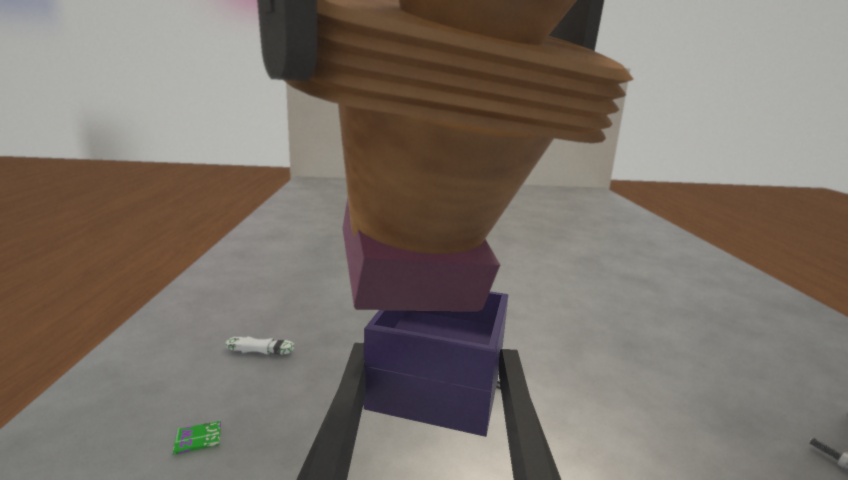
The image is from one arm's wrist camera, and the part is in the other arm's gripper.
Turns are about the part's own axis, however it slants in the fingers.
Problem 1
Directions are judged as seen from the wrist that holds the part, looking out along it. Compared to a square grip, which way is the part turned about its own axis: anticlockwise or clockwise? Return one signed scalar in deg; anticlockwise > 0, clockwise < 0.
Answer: -21
